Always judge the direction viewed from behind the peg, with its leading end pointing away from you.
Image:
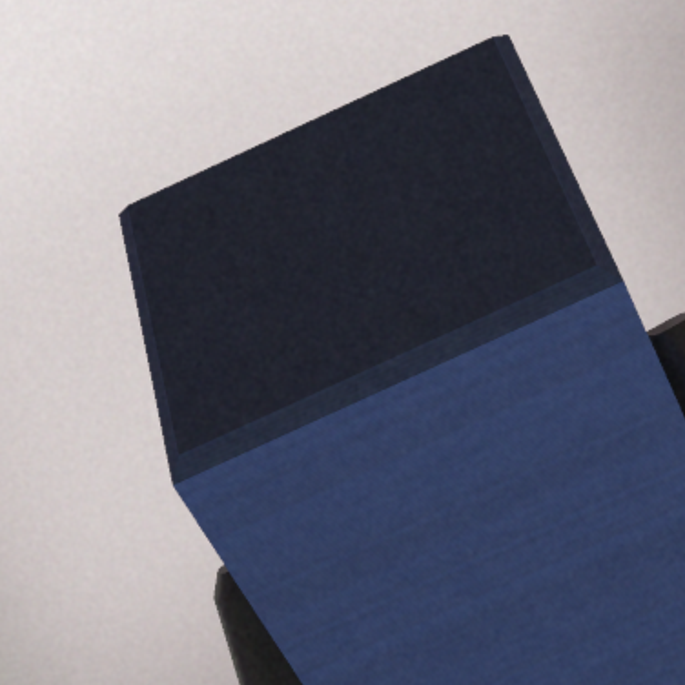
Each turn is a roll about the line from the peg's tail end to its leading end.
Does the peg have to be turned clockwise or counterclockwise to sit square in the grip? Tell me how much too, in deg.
clockwise, 13°
